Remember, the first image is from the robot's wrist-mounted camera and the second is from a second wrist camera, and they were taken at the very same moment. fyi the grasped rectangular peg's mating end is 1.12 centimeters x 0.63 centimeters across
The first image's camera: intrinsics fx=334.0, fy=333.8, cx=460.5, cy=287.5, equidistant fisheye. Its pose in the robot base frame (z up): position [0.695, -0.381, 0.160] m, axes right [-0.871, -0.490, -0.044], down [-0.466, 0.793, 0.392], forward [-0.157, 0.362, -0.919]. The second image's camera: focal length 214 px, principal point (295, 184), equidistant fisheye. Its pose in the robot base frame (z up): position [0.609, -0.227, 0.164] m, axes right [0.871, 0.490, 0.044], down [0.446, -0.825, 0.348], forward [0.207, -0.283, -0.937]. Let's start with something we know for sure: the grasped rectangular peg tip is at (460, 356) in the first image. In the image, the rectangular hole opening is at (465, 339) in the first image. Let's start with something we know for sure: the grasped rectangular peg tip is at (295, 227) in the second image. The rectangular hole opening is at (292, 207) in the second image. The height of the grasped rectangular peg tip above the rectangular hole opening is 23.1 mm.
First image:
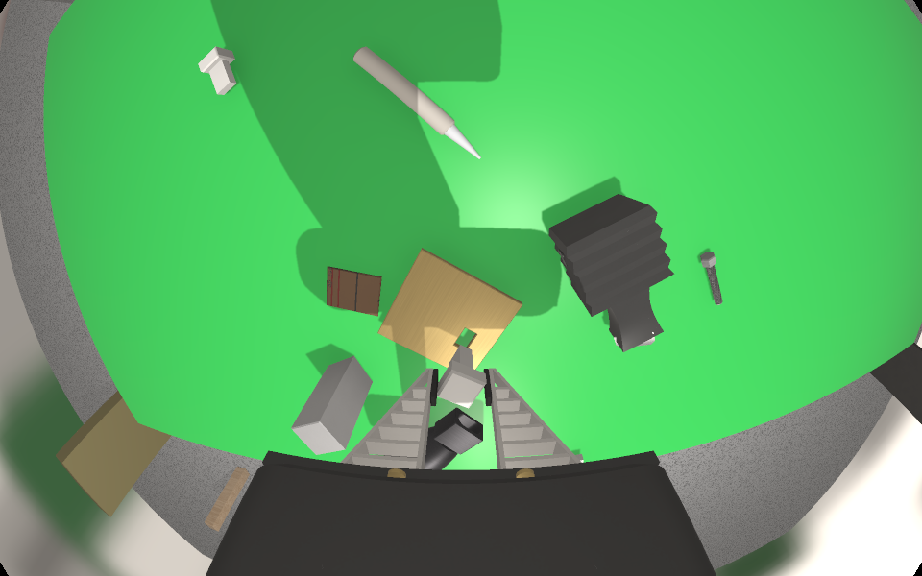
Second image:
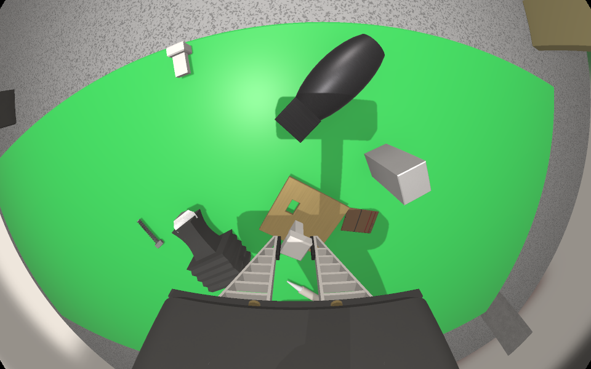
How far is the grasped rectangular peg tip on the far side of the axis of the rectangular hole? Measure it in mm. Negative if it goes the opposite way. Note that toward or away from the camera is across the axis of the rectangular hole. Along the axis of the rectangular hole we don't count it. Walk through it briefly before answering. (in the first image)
The first image: tip at (460, 356), rectangular hole at (465, 339)
The second image: tip at (295, 227), rectangular hole at (292, 207)
Let g be the gap along the axis, d the offset away from the first image's camera, and s the offset to the right in the first image
s ≈ -1.8 mm
In the first image it looks 8.0 mm out along the axis: 0.53 g + 0.85 d + 0.01 s = 8.0
In the second image it looks 14.9 mm out along the axis: 0.45 g - 0.89 d - 0.1 s = 14.9
Solving: g = 23.0 mm, d = -4.9 mm
Answer: -4.9
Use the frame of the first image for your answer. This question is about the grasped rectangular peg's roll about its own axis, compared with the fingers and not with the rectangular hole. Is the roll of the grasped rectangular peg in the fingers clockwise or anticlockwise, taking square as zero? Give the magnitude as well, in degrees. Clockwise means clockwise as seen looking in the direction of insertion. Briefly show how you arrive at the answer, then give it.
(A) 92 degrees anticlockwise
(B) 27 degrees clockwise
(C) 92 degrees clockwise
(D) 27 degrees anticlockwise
Across its tip, its midline runs from (454, 353) to (466, 358)
Square in the fingers, that would run from (454, 356) to (467, 356)
So it's rolled about 27° clockwise
Answer: B
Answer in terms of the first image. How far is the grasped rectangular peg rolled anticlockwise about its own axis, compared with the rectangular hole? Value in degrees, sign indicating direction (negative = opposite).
2
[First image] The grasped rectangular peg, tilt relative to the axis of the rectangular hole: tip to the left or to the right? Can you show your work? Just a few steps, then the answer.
Tip at (460, 356)
20 mm back along its center line: (460, 381)
If it were straight, that would be at (458, 382)
The difference has a component of 2.0 px to the right
At about 2.34 px/mm, that's 2.0 / 2.34 = 0.9 mm
Its rear end leans asin(0.9 / 20) = 3° that way, so its tip points to the left
Answer: left
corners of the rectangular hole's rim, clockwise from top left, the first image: (465, 328), (476, 334), (465, 350), (453, 344)
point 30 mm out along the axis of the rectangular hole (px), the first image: (463, 373)
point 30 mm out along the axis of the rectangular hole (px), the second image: (294, 226)
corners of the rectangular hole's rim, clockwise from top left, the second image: (292, 199), (300, 203), (292, 215), (285, 211)
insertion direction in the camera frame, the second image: [-0.04, -0.35, 0.94]
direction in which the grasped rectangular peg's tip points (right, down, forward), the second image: [0.00, -0.37, 0.93]
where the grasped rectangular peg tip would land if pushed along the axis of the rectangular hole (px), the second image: (294, 212)
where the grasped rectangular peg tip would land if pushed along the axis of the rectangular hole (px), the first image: (462, 331)
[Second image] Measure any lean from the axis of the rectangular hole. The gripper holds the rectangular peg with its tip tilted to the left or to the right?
The tip is tilted to the right.
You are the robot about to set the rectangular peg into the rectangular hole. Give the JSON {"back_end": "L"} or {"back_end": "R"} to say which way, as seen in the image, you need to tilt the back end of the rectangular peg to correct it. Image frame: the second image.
{"back_end": "R"}
